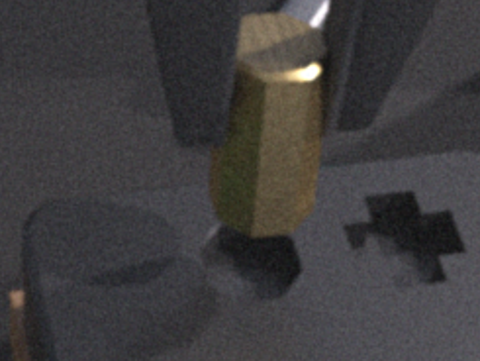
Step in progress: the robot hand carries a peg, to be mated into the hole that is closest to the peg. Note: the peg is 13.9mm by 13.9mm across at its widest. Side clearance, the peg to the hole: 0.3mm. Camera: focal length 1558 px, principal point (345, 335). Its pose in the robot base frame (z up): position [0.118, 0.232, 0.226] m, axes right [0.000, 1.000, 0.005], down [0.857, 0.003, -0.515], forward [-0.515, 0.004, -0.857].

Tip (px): (260, 205)
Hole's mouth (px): (250, 259)
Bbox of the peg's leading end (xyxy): [214, 175, 305, 236]
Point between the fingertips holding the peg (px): (267, 118)
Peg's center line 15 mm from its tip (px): (268, 122)
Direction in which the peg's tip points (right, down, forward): [-0.11, 0.69, 0.72]

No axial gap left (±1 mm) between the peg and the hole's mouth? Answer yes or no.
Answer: No
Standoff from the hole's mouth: 13 mm
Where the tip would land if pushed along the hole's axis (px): (250, 259)
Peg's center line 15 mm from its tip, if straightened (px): (272, 137)

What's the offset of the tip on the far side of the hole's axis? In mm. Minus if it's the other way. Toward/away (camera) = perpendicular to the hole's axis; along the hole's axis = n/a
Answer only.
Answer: 0

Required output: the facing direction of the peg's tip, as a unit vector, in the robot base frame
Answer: [0.22, -0.11, -0.97]

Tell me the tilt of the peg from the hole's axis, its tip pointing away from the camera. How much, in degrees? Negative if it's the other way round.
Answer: -10

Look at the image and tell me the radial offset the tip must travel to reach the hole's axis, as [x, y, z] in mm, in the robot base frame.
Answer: [0.0, 0.0, 0.0]

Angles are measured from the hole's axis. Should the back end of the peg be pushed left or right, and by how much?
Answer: Right, 4°
